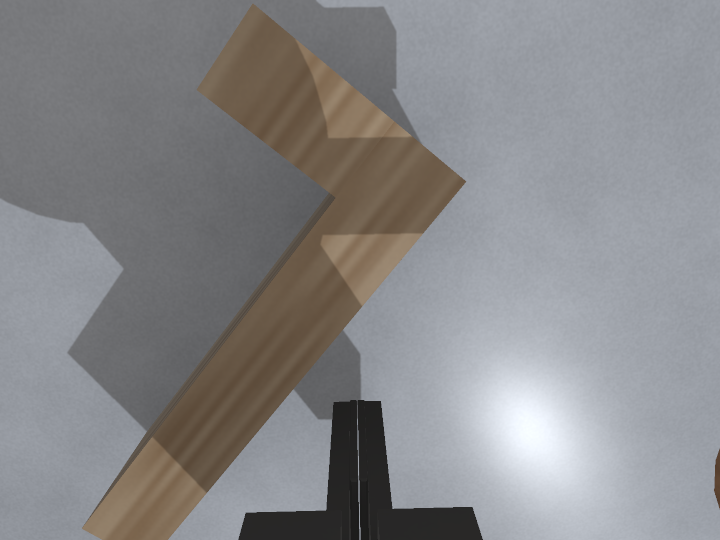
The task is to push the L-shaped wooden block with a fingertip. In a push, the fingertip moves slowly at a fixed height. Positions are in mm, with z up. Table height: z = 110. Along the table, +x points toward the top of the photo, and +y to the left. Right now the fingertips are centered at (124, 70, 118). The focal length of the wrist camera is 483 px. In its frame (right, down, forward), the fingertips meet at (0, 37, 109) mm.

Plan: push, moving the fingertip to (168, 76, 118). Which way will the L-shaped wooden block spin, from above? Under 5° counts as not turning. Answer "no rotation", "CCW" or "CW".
CCW

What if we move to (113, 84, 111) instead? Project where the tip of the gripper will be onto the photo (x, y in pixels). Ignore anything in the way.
(299, 454)
